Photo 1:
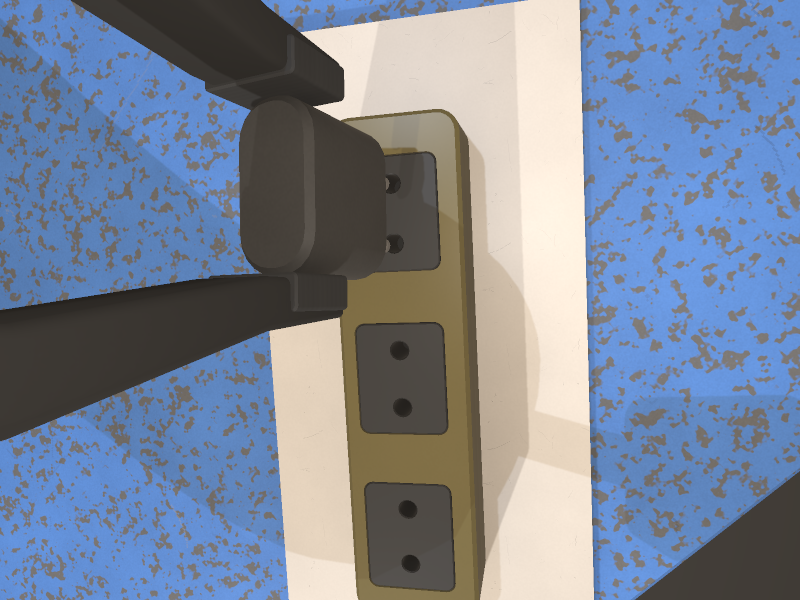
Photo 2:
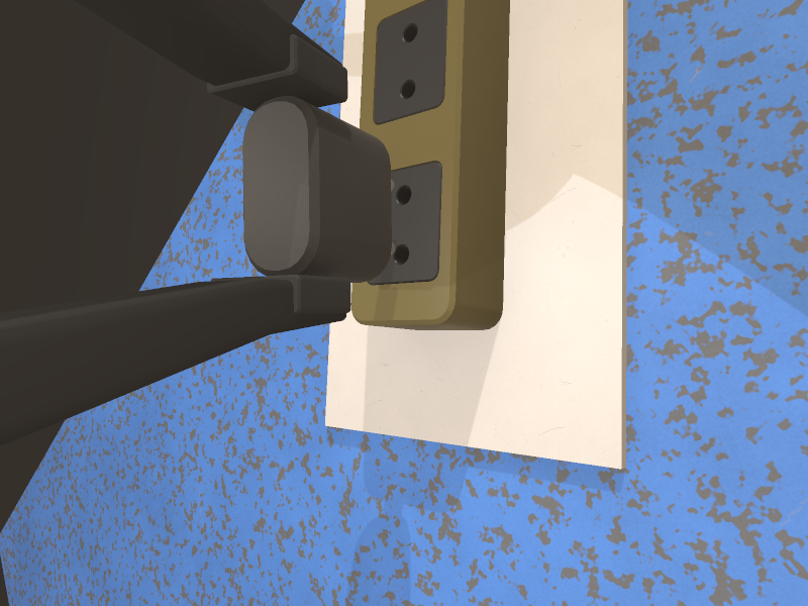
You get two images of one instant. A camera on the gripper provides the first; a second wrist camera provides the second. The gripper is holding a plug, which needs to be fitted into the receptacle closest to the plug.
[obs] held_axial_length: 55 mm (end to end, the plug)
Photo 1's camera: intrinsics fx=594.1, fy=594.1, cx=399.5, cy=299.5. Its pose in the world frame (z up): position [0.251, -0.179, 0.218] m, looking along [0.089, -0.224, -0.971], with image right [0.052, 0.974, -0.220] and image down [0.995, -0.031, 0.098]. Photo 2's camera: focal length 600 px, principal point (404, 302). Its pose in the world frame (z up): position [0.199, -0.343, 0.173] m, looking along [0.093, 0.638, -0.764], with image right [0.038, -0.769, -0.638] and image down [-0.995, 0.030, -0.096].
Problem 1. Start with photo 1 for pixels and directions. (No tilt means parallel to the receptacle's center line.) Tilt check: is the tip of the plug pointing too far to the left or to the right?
right
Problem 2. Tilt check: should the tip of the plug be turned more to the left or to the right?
left
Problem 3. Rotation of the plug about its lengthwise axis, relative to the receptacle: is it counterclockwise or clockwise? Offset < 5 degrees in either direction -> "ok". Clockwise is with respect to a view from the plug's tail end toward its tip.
ok
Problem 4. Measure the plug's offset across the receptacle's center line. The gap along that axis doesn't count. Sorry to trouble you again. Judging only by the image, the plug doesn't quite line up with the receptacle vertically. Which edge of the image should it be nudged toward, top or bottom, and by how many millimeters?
Top, 0.8 mm
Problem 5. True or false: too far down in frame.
True
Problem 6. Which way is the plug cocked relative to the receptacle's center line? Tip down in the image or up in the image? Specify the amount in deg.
5 degrees down
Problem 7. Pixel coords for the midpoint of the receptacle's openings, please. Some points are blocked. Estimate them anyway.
(392, 213)
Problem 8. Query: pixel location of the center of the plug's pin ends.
(384, 215)
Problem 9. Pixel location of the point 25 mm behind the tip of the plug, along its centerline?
(340, 203)
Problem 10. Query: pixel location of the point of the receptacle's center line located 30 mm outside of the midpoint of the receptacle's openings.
(366, 208)
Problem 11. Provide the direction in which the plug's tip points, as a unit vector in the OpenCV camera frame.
[0.44, 0.00, 0.90]
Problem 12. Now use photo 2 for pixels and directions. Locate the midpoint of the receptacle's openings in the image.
(402, 224)
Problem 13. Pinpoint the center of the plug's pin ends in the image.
(389, 217)
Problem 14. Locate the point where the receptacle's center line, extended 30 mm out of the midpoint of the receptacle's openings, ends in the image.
(332, 203)
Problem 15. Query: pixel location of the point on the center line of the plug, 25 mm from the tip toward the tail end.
(345, 205)
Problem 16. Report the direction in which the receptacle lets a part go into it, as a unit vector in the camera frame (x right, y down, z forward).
[0.64, 0.10, 0.76]
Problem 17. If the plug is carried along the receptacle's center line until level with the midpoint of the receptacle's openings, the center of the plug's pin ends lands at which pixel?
(404, 222)
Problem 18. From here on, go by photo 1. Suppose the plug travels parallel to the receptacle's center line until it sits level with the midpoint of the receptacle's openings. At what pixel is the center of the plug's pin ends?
(389, 216)
